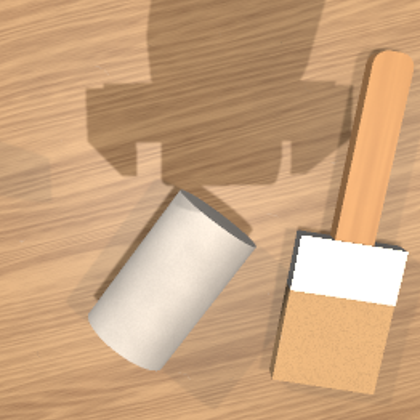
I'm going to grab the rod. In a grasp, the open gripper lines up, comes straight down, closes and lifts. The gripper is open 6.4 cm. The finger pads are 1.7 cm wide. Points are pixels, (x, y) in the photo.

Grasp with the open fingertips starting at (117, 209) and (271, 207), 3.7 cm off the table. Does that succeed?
No.
